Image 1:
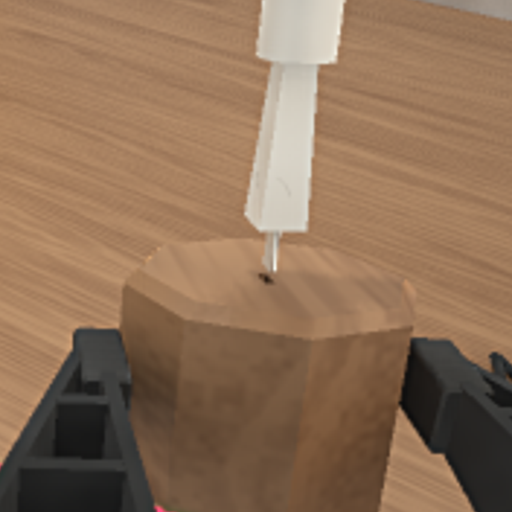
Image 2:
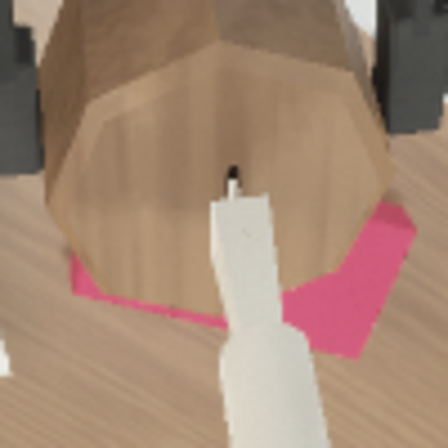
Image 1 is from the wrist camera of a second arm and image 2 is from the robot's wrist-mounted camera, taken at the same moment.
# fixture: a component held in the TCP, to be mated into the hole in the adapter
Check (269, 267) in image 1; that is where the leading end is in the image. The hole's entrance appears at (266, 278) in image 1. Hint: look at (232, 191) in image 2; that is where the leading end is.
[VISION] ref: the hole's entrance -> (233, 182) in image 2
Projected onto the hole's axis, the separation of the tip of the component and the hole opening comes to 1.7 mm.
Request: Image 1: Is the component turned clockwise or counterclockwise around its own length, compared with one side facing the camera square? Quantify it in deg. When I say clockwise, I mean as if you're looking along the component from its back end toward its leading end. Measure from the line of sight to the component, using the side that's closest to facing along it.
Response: Unclear from this view: somewhere between 8° counterclockwise and 53° counterclockwise. A closer look or another angle would help.

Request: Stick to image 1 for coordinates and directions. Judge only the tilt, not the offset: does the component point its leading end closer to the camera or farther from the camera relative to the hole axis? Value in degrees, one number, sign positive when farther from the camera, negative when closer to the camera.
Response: 0

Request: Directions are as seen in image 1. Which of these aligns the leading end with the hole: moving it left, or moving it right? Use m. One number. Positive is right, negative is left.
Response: 0.000

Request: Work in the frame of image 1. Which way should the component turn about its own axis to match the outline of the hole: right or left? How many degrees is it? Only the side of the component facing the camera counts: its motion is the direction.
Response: Unclear from this view: probably between 7° left and 29° right. I'd look again from closer, or from another side.

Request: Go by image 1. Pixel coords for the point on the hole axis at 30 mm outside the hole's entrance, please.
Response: (292, 73)

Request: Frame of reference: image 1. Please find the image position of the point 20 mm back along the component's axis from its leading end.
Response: (286, 132)

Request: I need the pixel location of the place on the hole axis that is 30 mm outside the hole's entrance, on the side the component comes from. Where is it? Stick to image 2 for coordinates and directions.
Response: (262, 348)

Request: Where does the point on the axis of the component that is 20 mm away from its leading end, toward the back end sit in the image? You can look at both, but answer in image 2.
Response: (252, 300)

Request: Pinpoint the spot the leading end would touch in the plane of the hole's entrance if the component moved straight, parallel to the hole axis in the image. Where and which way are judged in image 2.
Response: (231, 182)

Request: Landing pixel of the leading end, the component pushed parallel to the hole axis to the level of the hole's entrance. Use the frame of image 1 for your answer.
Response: (267, 278)
